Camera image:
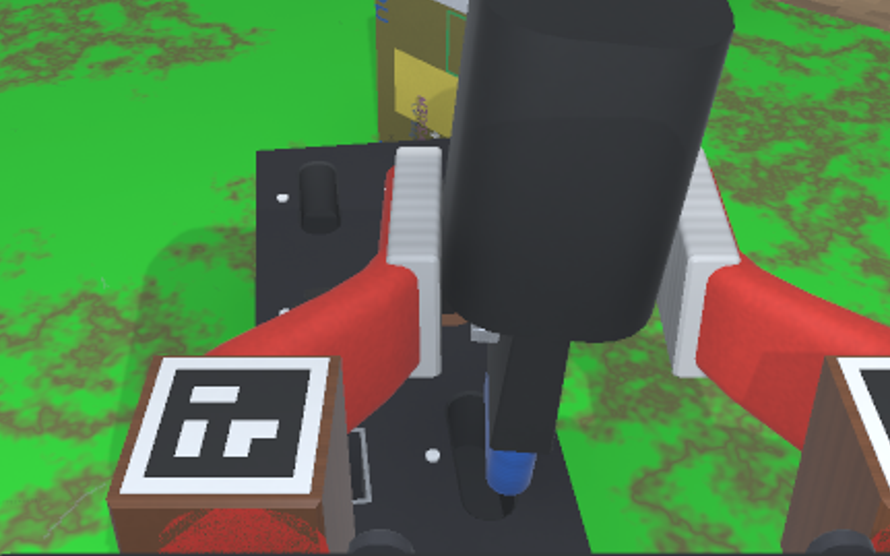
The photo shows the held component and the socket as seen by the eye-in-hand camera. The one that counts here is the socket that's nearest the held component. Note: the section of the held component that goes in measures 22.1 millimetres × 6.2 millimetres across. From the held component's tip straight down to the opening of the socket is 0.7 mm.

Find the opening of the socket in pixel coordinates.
(479, 451)
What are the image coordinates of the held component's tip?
(505, 434)
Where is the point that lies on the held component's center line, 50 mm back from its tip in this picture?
(563, 153)
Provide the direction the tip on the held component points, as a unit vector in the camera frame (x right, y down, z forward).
[-0.11, 0.82, 0.56]
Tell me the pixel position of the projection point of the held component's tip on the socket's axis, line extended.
(479, 448)
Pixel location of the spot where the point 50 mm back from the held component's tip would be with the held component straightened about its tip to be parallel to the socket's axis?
(522, 143)
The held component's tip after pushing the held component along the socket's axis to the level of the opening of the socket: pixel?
(505, 437)
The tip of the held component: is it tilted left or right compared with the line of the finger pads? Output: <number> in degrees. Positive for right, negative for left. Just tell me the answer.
-6.6
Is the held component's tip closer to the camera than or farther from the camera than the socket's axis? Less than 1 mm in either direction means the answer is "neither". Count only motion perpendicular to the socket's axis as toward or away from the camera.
Farther
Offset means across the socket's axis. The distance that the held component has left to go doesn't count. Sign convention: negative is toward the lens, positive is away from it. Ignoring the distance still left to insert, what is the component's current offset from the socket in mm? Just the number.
2.9
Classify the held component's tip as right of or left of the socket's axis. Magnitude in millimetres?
Right, 3.6 mm
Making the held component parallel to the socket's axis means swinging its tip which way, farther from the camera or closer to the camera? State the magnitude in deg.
Closer, 1.4°
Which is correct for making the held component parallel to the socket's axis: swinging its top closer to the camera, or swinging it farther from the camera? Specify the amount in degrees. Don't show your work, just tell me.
Farther, 1.4°
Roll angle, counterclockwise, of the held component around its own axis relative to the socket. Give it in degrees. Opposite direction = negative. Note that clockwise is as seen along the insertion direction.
-8.7
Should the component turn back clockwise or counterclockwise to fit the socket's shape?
counterclockwise
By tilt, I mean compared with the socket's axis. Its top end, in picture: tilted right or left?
right
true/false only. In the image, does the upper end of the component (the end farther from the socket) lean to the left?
false
